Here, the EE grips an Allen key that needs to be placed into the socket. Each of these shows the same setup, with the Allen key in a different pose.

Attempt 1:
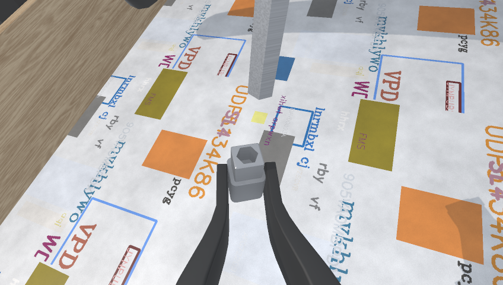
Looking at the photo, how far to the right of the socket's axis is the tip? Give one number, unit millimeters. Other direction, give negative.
+1.9
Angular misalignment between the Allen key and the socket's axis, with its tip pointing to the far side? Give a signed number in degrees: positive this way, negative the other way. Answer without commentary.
+1
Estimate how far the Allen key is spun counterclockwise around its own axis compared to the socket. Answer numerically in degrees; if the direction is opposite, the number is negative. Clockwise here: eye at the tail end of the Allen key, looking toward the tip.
+10
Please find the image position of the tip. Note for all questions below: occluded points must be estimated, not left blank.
(260, 91)
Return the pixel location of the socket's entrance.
(247, 154)
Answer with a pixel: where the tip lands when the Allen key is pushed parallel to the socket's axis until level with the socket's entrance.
(253, 154)
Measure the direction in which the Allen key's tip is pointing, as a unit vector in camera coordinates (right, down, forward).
[-0.07, 0.57, 0.82]

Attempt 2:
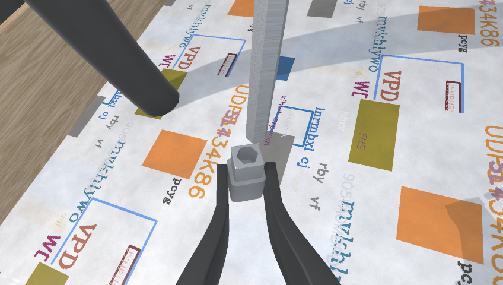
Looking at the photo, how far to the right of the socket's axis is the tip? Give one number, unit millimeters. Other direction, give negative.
+2.2
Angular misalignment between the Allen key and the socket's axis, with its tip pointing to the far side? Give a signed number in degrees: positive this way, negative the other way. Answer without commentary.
0
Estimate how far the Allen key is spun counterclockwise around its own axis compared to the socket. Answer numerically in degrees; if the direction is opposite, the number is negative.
0
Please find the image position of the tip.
(256, 136)
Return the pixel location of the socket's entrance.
(247, 154)
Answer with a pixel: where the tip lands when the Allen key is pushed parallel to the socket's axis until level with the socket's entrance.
(254, 148)
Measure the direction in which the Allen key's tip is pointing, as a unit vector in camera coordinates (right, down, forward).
[-0.06, 0.58, 0.81]

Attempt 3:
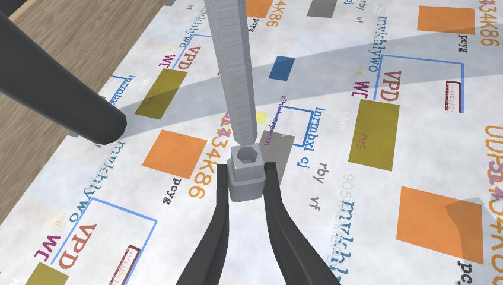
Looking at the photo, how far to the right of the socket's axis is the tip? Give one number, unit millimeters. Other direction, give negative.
-0.8
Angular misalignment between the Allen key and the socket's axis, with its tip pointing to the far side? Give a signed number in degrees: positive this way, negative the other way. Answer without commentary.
+1
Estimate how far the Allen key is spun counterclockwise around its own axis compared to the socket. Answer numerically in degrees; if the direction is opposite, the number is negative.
0
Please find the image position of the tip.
(246, 138)
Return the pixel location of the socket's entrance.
(247, 154)
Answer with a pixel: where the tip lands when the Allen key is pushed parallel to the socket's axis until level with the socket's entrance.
(244, 161)
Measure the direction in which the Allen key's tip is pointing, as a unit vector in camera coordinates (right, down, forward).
[0.07, 0.57, 0.82]

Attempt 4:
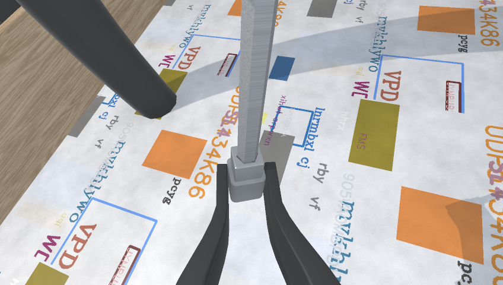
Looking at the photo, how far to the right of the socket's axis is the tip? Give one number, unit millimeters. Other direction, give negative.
0.0
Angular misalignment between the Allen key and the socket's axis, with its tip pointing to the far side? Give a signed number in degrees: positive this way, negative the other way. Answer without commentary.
0
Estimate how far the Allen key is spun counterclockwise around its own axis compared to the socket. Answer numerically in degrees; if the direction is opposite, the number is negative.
0
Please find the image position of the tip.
(247, 154)
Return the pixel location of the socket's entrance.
(247, 154)
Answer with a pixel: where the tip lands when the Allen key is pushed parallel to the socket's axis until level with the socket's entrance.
(247, 154)
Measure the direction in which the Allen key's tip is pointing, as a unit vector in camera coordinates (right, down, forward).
[-0.06, 0.58, 0.81]

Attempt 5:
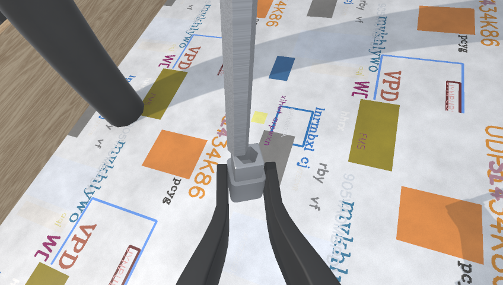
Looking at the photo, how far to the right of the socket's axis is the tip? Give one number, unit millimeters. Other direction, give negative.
-3.2
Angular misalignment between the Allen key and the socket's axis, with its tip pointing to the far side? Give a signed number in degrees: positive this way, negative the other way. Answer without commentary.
+1
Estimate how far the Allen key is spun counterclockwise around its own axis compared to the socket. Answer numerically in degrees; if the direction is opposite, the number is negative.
0
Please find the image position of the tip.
(237, 148)
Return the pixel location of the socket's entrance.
(247, 154)
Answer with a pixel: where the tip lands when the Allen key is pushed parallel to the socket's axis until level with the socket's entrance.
(237, 152)
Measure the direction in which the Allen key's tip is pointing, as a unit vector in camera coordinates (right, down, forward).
[-0.04, 0.56, 0.82]

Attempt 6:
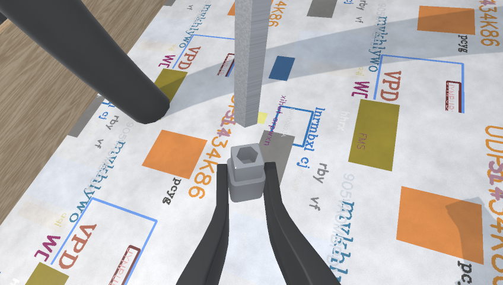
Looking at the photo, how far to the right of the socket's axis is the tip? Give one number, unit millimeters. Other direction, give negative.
-1.1
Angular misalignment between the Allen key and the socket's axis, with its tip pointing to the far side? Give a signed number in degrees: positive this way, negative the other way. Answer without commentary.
0
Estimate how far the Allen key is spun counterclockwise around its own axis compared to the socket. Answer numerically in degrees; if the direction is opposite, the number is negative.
+12
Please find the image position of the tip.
(246, 118)
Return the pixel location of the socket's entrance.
(247, 154)
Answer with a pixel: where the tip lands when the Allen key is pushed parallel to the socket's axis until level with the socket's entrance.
(243, 162)
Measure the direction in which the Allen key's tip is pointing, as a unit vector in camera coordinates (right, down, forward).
[-0.06, 0.58, 0.81]

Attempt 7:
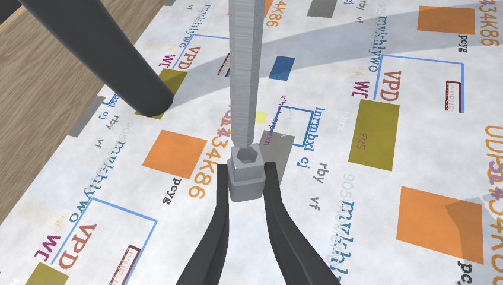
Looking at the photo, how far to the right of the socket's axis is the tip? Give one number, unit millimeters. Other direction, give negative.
-2.0
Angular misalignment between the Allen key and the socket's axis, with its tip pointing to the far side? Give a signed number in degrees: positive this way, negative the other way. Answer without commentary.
-3
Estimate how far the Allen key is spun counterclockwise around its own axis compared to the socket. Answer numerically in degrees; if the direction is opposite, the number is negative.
-19
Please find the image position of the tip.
(242, 141)
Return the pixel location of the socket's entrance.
(247, 154)
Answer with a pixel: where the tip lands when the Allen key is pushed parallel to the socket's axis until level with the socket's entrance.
(241, 155)
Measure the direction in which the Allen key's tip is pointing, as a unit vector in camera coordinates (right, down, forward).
[-0.05, 0.62, 0.78]
